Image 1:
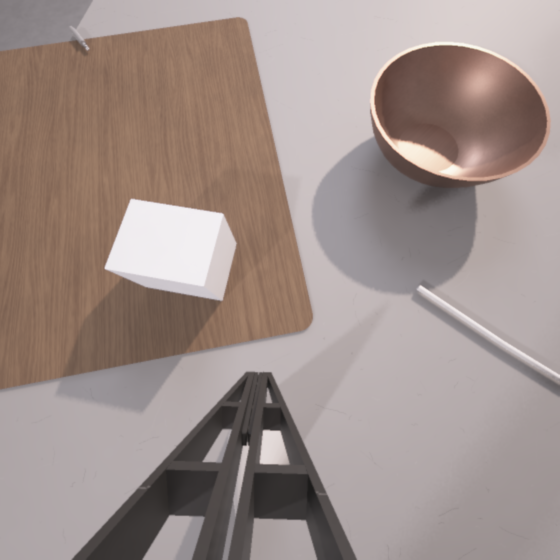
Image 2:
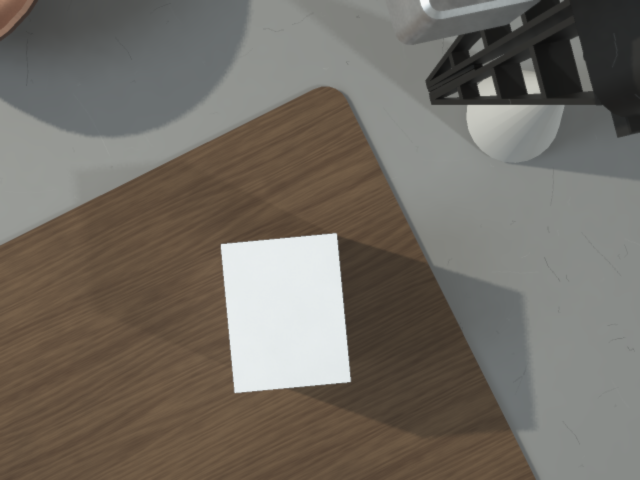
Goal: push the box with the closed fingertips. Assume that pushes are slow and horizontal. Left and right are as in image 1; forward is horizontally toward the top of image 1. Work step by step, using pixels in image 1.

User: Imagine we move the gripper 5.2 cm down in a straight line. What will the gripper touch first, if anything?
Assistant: Path of the gripper's tip: (258, 377) to (266, 367)
Height above the table: 12.2 cm to 7.0 cm
Nothing is in the way.
Answer: Nothing
